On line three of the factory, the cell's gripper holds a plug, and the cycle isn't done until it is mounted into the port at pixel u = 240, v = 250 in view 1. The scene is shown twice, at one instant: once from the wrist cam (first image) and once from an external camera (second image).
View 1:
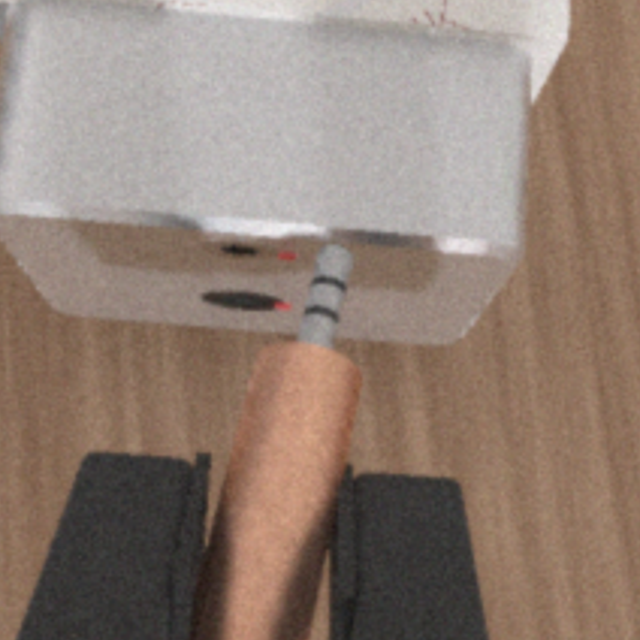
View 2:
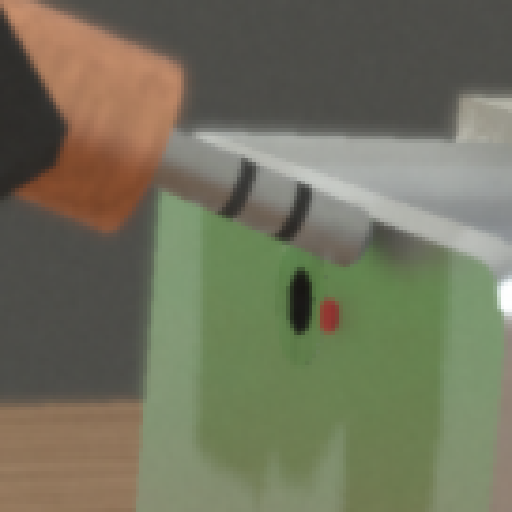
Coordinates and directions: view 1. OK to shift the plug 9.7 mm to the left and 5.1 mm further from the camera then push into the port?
No. Swing the plug's rear end 8° to the right and 20° further from the camera, pivoting on its tip. Then make that move, and slide it straight in.
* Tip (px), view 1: (336, 251)
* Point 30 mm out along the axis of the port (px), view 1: (211, 547)
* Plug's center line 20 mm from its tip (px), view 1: (295, 428)
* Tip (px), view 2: (363, 242)
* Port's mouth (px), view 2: (301, 301)
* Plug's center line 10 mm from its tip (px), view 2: (206, 175)
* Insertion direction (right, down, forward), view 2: [0.90, 0.02, 0.43]
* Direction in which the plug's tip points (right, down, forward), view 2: [0.87, 0.37, 0.32]
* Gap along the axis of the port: 0.6 mm
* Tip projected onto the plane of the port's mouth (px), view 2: (373, 242)
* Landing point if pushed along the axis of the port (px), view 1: (337, 245)
